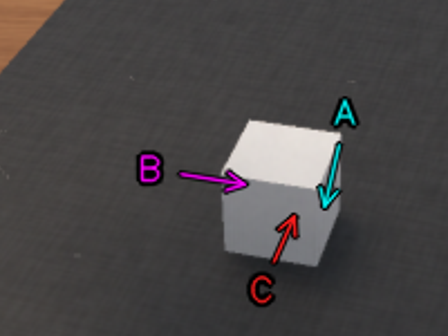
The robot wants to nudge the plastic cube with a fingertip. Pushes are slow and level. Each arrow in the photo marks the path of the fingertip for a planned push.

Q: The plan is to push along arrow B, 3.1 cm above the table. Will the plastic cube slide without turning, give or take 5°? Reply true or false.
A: false
